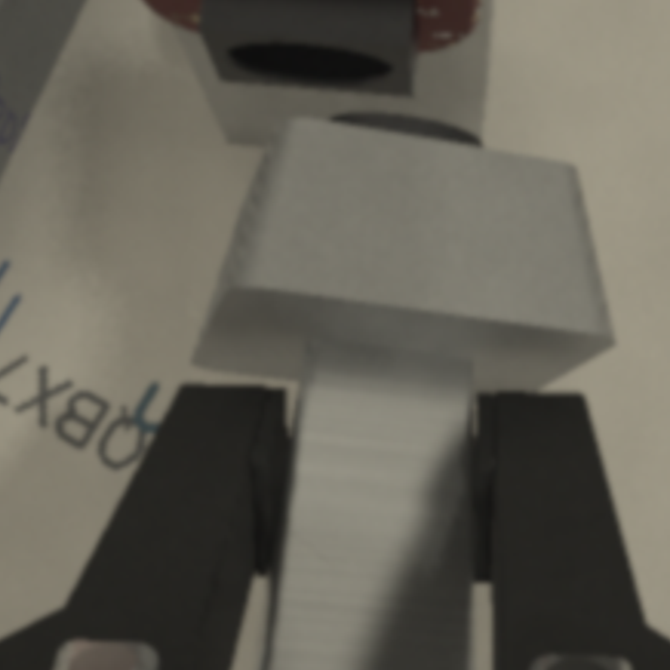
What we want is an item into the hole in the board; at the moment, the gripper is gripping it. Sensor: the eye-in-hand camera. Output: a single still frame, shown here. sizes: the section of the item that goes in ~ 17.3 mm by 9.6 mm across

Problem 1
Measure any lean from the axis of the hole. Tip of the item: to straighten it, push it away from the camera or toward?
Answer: Toward
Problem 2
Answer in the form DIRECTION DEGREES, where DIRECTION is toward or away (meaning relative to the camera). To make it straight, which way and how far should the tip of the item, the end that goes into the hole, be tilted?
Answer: toward 3
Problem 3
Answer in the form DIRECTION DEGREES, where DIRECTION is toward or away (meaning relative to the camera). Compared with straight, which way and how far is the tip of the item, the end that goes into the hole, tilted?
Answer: away 3
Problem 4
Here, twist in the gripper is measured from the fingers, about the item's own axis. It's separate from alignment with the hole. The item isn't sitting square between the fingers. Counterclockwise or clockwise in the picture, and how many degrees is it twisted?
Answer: Clockwise, 16°
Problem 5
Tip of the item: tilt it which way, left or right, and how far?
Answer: 2° to the right
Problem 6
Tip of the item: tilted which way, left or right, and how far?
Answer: 2° to the left
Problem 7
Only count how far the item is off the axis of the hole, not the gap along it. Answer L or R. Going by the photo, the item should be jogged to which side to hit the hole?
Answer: L
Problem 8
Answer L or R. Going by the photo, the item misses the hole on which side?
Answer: R
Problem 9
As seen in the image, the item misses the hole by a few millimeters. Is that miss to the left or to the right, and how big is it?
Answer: To the right, 10.7 mm
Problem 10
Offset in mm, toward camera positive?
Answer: 2.1 mm
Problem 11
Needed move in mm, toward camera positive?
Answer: -2.1 mm
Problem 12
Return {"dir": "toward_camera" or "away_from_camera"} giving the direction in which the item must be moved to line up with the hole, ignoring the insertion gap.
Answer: {"dir": "away_from_camera"}
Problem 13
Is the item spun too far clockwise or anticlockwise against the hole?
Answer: clockwise
